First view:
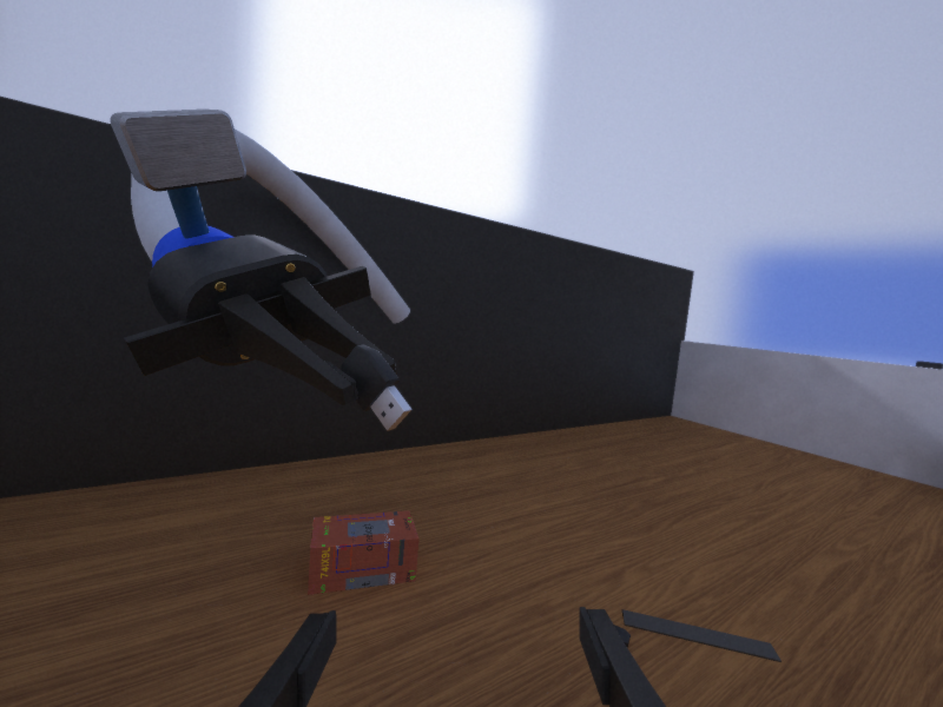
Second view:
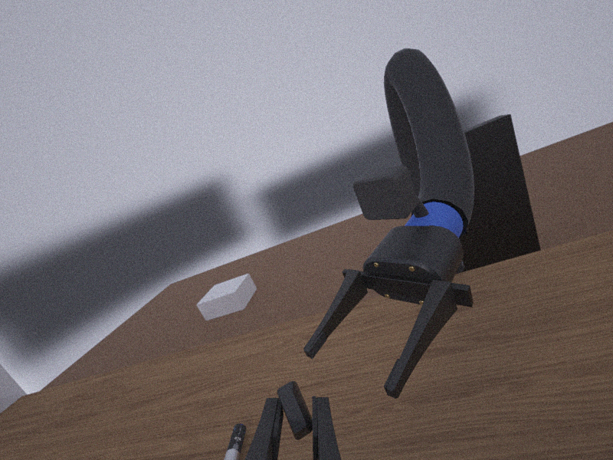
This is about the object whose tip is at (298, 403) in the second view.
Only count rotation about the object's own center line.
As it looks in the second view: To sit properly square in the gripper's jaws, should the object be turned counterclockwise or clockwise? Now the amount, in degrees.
Clockwise, 27°
